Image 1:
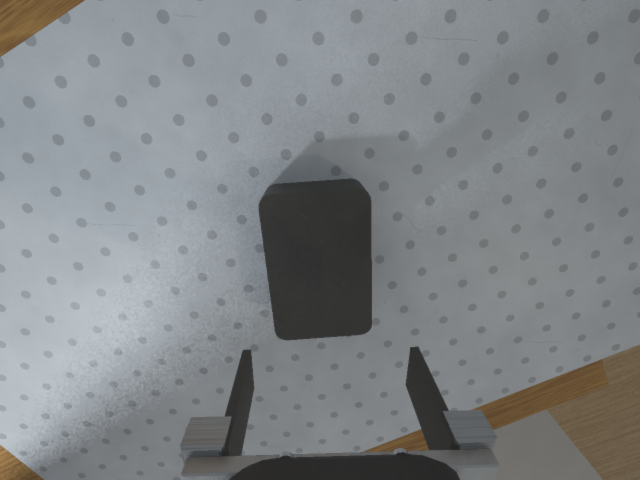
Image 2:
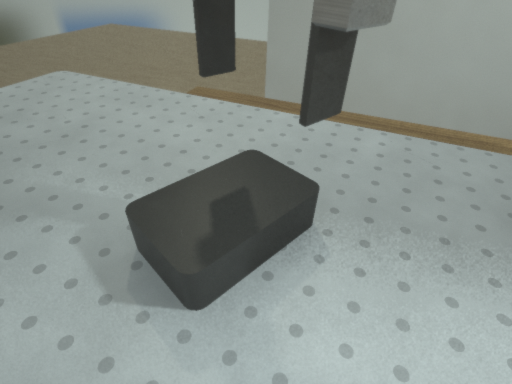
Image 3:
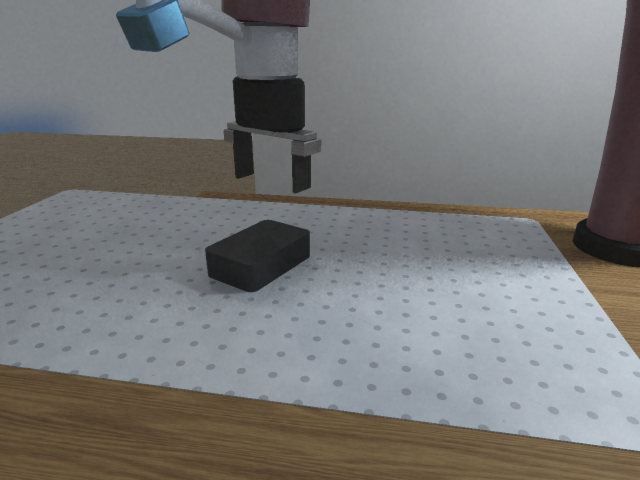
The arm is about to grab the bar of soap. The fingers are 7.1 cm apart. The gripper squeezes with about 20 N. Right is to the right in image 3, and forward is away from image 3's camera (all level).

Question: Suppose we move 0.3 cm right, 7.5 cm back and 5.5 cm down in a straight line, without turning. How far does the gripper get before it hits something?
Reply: About 8.5 cm
